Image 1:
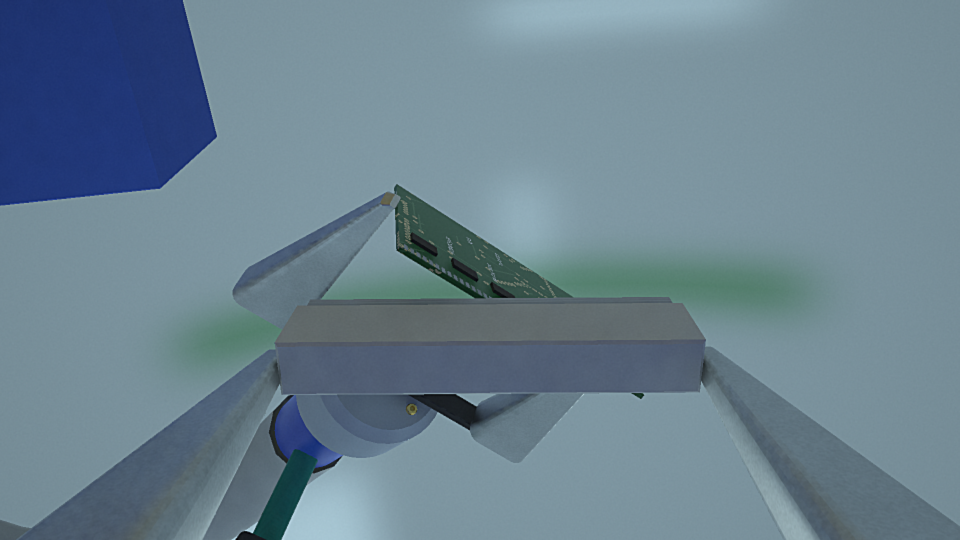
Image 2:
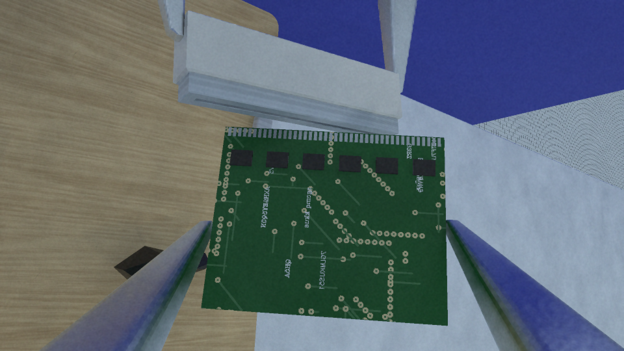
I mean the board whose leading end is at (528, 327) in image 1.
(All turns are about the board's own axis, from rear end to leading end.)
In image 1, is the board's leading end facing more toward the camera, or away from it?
Toward
